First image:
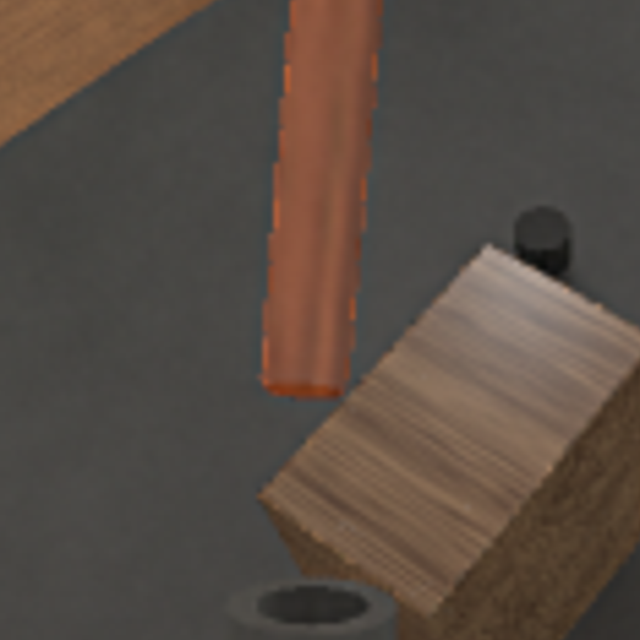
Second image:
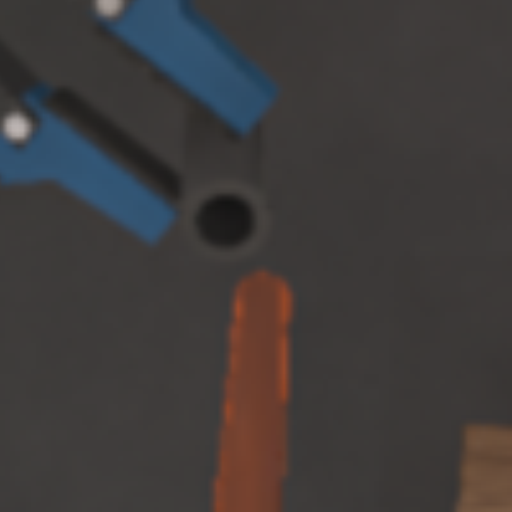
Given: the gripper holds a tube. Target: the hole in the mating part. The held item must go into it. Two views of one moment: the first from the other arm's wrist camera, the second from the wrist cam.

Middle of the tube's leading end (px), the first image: (303, 390)
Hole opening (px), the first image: (311, 604)
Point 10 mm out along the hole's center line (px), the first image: (311, 500)
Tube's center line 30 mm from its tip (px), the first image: (331, 68)
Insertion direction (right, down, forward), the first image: [0.00, 0.95, 0.30]
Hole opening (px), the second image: (225, 221)
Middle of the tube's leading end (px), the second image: (263, 292)
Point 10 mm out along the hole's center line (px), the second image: (226, 247)
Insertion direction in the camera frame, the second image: [0.00, -0.61, 0.79]
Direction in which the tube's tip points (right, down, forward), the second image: [0.08, -0.64, 0.76]
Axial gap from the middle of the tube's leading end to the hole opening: 18.9 mm
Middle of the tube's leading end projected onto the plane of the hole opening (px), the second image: (258, 238)
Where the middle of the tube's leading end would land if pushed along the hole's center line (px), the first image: (304, 582)
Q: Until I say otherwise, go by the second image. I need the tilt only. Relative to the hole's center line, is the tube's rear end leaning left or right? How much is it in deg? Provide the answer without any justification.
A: Left, 4°
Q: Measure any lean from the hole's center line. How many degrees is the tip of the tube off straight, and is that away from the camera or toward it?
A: 2°, toward the camera
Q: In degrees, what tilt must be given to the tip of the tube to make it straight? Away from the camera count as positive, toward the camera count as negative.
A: +2°
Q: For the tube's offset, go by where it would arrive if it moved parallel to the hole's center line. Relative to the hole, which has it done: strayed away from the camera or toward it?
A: away
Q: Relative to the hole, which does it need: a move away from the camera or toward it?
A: toward
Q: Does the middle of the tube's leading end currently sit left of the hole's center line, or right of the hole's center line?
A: Right
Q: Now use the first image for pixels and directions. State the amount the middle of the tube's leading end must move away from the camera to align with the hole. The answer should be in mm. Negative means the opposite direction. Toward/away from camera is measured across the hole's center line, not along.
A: -6.5
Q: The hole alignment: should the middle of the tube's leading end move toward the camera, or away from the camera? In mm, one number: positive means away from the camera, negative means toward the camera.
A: -6.5
